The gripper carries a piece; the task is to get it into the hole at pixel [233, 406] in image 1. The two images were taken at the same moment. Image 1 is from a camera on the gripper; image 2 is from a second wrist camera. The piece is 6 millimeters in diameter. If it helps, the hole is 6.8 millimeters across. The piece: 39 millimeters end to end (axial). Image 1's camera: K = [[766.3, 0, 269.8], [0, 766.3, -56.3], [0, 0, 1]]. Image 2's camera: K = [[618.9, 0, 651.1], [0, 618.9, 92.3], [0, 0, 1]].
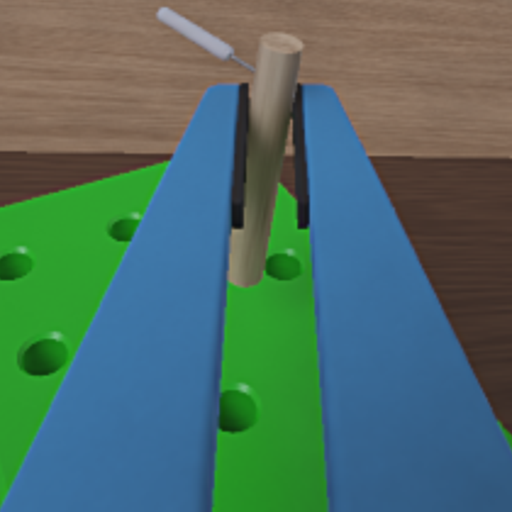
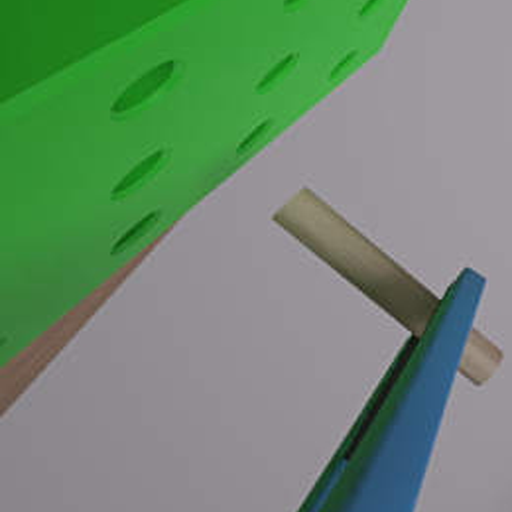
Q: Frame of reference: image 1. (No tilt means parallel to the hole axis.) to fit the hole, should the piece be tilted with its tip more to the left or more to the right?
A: right
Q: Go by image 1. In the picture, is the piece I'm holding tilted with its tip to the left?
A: Yes
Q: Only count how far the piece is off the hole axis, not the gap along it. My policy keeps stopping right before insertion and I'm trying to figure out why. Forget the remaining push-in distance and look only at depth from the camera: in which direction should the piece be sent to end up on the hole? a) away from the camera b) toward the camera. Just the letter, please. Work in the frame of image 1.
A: b
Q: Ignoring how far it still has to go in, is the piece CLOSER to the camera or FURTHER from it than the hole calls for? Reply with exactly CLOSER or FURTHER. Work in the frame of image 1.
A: FURTHER
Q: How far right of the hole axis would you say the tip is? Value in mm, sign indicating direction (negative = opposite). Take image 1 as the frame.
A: 0.3
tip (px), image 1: [243, 272]
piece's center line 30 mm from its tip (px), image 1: [271, 101]
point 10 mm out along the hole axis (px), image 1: [236, 353]
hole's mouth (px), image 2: [142, 174]
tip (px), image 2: [289, 202]
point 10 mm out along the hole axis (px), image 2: [213, 223]
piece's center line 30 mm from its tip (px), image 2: [445, 332]
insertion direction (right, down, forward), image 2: [-0.74, -0.64, -0.18]
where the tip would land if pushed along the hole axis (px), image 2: [206, 143]
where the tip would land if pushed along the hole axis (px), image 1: [239, 341]
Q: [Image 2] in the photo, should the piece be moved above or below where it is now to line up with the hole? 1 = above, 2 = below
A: 2
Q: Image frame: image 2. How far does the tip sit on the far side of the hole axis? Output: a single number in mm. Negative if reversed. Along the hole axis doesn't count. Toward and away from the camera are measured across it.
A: 9.1
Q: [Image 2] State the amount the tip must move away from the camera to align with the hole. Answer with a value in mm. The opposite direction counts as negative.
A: -9.1
